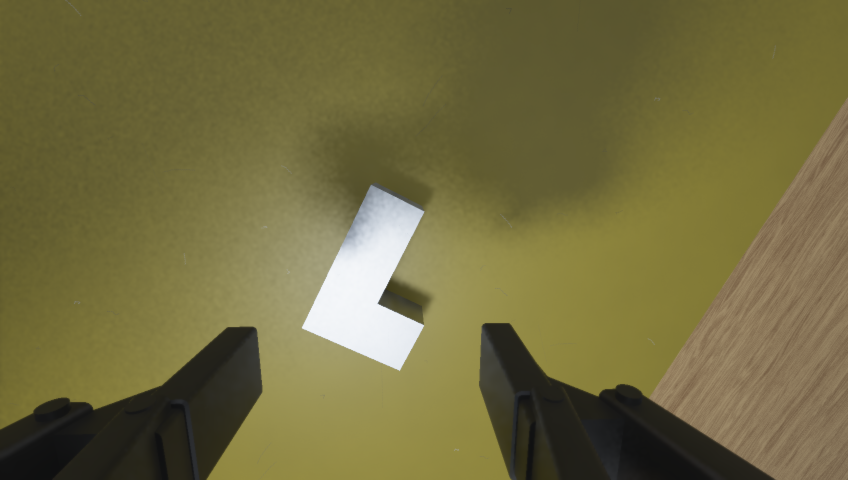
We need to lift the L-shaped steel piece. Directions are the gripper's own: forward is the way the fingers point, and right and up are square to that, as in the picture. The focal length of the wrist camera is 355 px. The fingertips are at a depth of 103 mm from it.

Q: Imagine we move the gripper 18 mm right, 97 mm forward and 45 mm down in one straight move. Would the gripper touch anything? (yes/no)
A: yes

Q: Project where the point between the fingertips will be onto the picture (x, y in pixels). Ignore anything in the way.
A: [420, 339]

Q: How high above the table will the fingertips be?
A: 4 mm
